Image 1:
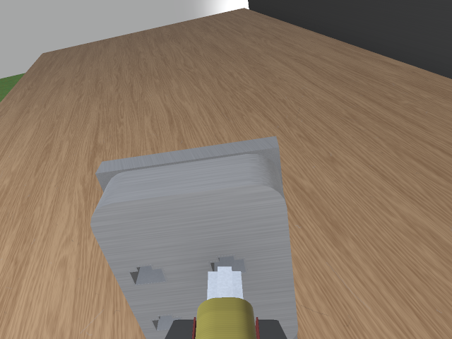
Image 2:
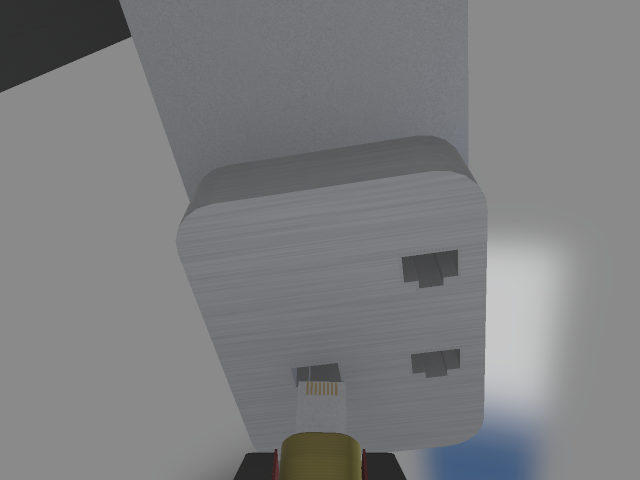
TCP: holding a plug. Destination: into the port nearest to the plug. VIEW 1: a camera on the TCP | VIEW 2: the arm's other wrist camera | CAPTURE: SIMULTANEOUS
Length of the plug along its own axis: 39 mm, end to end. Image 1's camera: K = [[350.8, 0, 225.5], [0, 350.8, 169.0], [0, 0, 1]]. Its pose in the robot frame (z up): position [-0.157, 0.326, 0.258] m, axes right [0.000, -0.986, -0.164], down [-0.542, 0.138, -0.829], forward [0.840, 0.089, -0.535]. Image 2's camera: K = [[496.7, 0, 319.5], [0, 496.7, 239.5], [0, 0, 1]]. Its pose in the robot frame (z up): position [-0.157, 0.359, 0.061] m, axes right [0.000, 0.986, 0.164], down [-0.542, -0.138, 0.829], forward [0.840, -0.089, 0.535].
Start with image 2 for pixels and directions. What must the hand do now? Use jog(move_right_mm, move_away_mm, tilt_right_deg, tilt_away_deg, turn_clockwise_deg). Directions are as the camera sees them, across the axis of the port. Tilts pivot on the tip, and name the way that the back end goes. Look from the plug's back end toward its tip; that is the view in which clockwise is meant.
jog(-1.4, 0.3, 1, -7, -9)
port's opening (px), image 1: (228, 267)
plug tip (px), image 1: (224, 278)
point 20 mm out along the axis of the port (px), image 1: (228, 316)
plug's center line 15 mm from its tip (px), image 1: (225, 311)
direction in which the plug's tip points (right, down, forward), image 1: [-0.02, -0.43, 0.90]
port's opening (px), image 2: (316, 375)
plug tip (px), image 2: (322, 388)
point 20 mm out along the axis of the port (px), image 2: (316, 443)
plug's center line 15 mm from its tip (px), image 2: (320, 445)
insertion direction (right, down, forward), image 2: [0.00, -0.54, 0.84]
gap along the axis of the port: 4.6 mm
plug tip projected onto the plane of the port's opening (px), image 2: (321, 374)
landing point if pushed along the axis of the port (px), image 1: (224, 268)

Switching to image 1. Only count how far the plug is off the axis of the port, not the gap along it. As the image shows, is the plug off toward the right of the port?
No

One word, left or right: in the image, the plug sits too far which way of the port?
left
